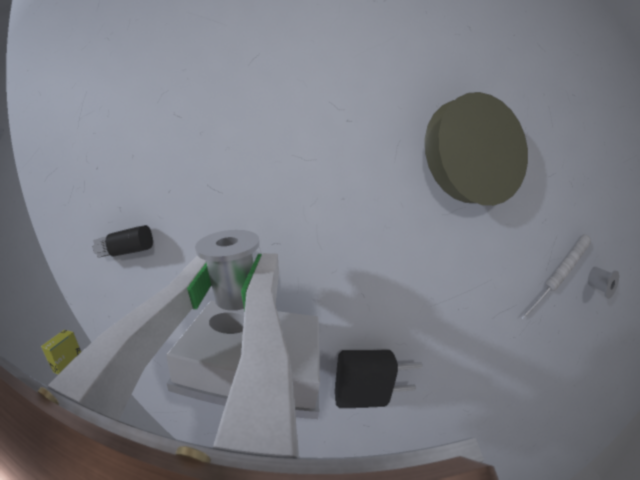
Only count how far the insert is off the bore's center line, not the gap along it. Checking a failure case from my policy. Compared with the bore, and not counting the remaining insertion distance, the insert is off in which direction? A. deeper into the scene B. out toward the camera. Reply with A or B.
B

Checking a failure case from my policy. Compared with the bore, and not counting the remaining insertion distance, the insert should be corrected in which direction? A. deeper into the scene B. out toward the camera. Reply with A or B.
A

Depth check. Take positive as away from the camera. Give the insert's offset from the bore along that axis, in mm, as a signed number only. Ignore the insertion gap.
-2

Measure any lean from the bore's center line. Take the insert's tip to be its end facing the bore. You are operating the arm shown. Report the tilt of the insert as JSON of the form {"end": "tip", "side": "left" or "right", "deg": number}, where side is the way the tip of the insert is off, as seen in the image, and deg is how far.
{"end": "tip", "side": "right", "deg": 10}

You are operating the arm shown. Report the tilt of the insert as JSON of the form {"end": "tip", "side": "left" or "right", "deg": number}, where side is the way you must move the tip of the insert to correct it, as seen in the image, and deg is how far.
{"end": "tip", "side": "left", "deg": 10}

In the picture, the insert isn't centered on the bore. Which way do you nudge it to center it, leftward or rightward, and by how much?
Leftward, 3 mm

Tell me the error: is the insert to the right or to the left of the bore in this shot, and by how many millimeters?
To the right, 3 millimeters

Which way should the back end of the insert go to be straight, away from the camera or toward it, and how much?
Away from the camera, 9 degrees.
